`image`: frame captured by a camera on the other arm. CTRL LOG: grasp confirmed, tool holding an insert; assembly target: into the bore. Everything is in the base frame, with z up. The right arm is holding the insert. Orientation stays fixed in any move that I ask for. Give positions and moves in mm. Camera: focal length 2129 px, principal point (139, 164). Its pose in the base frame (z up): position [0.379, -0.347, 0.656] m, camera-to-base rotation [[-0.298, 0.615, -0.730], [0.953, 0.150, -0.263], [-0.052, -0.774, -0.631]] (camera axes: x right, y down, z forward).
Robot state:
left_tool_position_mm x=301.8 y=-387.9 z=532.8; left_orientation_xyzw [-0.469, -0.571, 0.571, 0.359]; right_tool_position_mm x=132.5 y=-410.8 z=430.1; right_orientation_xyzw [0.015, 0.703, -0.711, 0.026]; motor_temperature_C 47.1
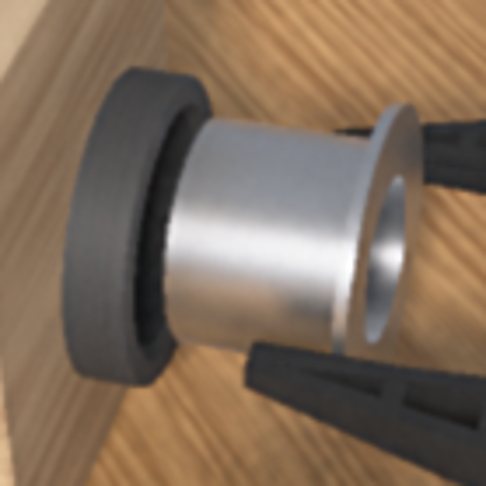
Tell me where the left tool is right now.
x=301.8 y=-387.9 z=532.8
